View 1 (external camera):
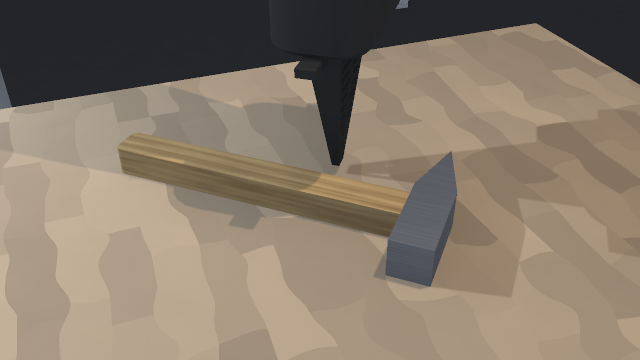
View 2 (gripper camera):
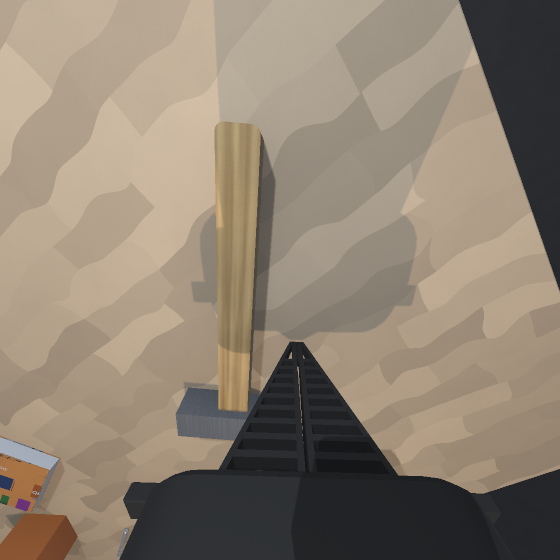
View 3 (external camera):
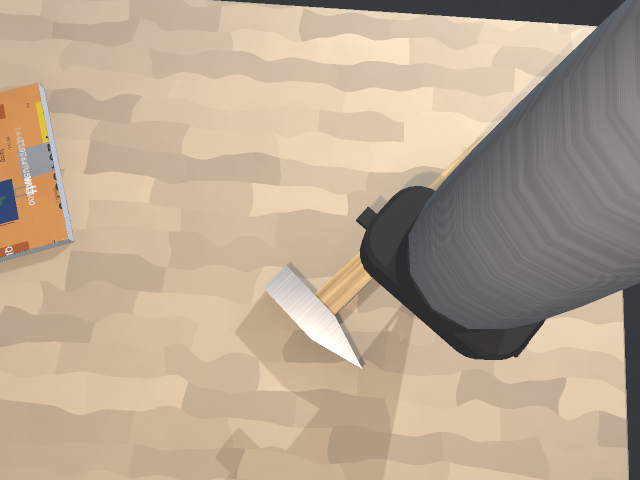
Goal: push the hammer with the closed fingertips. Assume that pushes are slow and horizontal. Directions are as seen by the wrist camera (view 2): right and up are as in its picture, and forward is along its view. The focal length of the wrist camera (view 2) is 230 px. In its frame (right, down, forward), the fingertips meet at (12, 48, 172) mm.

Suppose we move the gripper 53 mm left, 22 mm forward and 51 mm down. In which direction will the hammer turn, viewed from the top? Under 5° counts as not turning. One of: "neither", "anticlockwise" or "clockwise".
anticlockwise

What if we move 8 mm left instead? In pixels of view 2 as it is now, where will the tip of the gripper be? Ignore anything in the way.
(285, 344)
